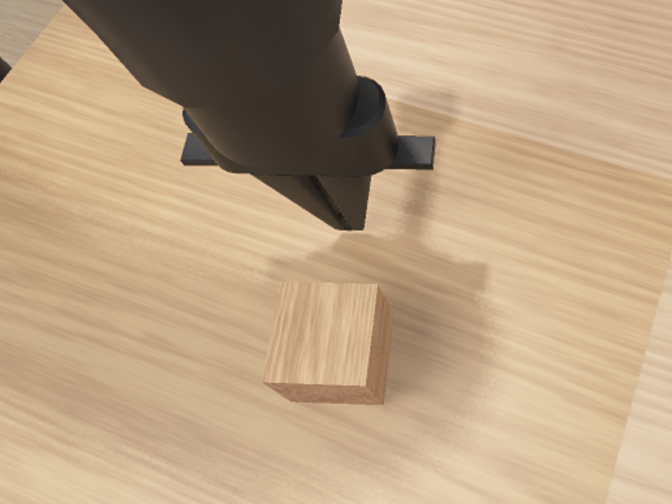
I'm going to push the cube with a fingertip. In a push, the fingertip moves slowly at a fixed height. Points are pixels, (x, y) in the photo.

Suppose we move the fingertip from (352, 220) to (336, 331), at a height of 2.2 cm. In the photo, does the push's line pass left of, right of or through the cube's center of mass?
Through it

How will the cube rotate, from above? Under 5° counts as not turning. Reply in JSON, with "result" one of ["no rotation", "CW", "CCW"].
{"result": "no rotation"}
